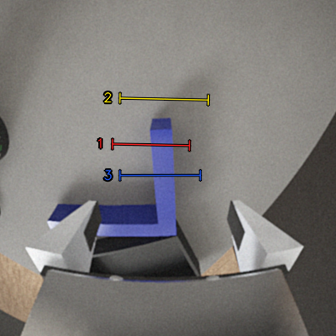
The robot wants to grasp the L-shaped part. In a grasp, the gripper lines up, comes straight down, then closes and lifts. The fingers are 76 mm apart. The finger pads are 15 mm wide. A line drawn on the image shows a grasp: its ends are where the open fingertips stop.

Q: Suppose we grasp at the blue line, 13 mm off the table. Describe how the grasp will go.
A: It's held firmly, and lifts cleanly.
